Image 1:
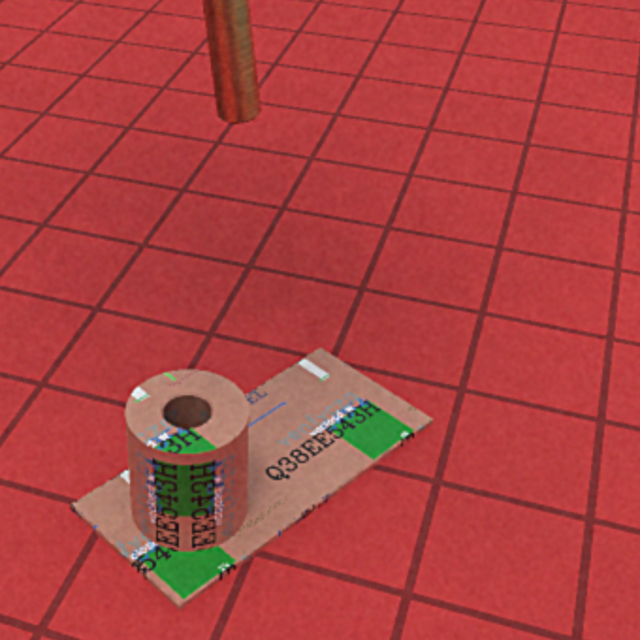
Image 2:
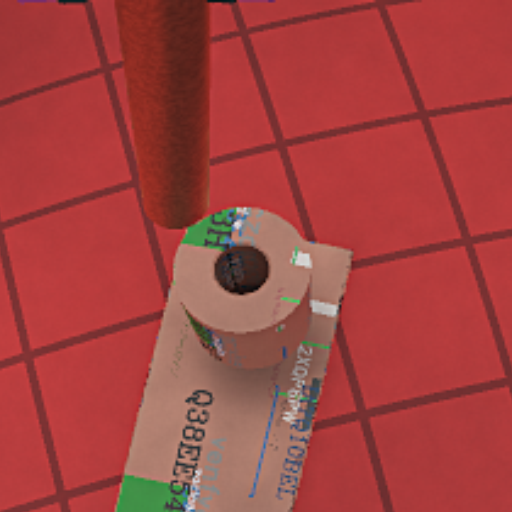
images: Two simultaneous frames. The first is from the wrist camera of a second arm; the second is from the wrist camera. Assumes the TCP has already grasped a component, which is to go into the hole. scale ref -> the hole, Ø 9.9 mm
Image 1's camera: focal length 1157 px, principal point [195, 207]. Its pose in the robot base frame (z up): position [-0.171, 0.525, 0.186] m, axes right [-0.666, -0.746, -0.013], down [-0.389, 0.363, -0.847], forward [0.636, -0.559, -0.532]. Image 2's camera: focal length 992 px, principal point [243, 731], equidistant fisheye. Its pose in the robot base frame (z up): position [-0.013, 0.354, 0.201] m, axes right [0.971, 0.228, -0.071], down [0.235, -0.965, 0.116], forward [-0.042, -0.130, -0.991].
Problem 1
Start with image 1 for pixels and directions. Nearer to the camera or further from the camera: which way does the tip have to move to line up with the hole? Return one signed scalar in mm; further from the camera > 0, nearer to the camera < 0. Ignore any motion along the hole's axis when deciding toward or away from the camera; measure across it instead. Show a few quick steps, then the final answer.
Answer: Image 1: tip at [239, 115], hole at [187, 409]
Image 2: tip at [176, 202], hole at [241, 268]
Let g be the gap along the axis, d the offset away from image 1's camera, and s the offset to the right in image 1
s ≈ 10.2 mm
In image 1 it looks 51.3 mm out along the axis: 0.74 g + 0.67 d - 0.02 s = 51.3
In image 2 it looks 9.6 mm out along the axis: 0.35 g - 0.86 d - 0.37 s = 9.6
Solving: g = 61.1 mm, d = 9.3 mm
So: -9.3
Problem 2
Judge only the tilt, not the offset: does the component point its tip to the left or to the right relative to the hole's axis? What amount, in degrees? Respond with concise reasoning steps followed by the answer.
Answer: Tip at [239, 115]
20 mm back along its center line: [226, 9]
If it were straight, that would be at [240, 9]
The difference has a component of 13.7 px to the left
At about 5.94 px/mm, that's 13.7 / 5.94 = 2.3 mm
Its top leans asin(2.3 / 20) = 7° that way, so its tip points to the right
So: Right, 7 degrees
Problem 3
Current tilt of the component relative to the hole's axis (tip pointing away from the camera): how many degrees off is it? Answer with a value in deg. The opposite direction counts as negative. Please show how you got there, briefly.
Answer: If it were straight, the component would be seen about 62° from end-on
It's seen about 63° from end-on
Its top leans 63 - 62 = 1° further from the camera, so its tip points nearer to the camera
So: -1
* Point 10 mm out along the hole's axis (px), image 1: [186, 371]
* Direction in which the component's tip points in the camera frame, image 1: [0.13, 0.85, 0.51]
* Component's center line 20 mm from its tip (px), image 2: [170, 117]
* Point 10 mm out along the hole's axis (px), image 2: [237, 249]
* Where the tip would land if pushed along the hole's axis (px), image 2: [223, 338]
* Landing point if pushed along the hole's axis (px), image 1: [237, 379]
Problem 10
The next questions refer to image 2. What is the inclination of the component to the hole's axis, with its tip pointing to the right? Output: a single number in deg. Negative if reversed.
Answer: -7
